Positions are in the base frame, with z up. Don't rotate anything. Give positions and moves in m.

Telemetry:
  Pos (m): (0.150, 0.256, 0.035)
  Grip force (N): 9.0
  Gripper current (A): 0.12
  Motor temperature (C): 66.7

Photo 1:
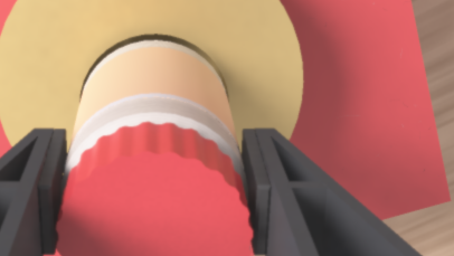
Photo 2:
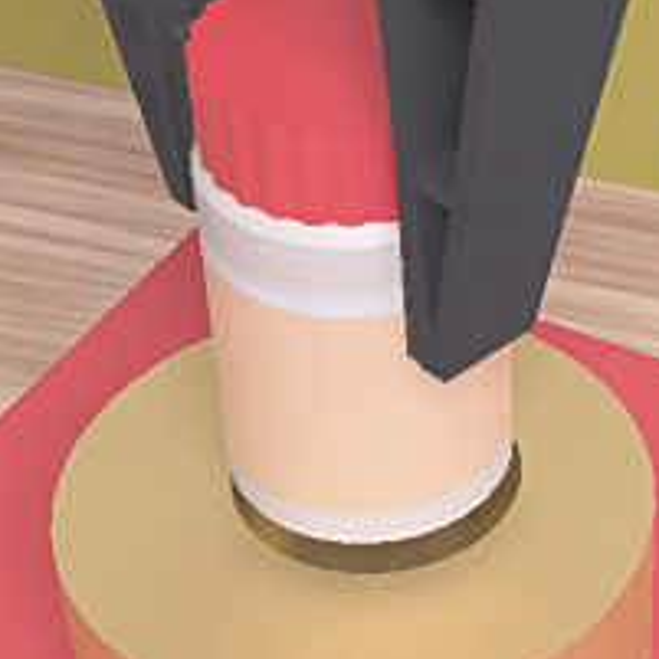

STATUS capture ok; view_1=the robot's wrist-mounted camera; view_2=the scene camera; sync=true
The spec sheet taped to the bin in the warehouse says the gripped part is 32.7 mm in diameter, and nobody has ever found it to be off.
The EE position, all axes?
(0.150, 0.256, 0.035)
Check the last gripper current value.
0.12 A
